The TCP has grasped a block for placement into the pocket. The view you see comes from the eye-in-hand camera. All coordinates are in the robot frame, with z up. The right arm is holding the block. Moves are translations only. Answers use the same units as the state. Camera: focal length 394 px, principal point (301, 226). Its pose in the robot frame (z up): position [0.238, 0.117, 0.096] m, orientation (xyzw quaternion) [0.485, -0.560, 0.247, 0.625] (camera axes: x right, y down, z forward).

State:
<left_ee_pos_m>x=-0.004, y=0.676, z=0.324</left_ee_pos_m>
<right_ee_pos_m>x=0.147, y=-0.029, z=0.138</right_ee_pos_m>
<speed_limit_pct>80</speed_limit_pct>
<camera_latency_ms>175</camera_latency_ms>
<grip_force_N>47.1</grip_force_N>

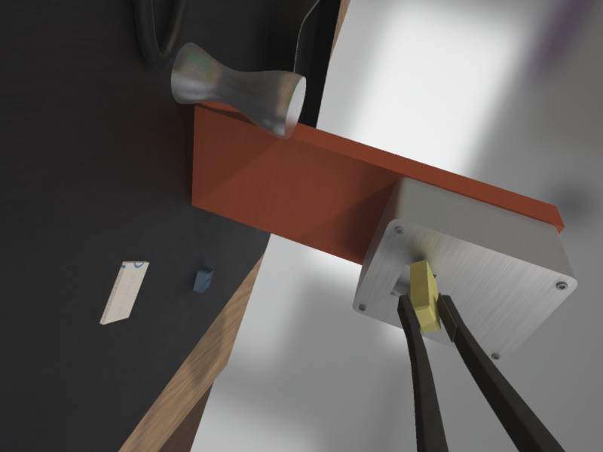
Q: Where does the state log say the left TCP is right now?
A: x=-0.004, y=0.676, z=0.324
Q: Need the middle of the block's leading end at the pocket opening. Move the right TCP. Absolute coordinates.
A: x=0.136, y=-0.033, z=0.137
